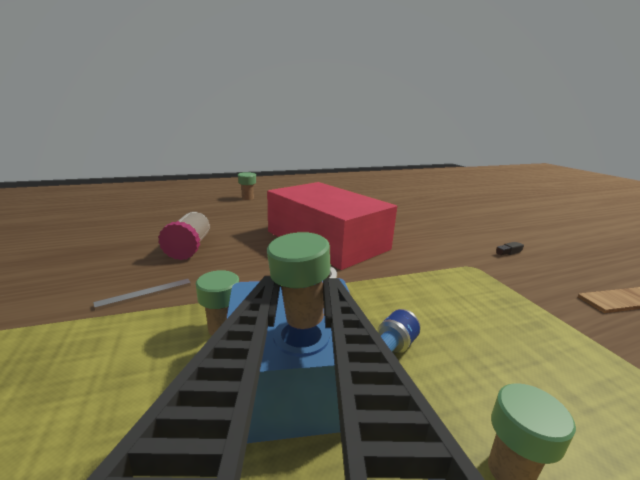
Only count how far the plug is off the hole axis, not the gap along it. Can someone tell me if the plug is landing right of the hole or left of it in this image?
It's landing right of it.

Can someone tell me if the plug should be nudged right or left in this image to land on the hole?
It should be nudged left.

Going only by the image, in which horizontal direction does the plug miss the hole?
Rightward

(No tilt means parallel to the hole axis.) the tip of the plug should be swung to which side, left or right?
left

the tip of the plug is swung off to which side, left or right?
right

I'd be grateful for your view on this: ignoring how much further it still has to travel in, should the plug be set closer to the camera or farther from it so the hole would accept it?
closer

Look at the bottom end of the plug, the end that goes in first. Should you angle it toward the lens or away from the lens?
toward

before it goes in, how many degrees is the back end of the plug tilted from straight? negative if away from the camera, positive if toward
+3°
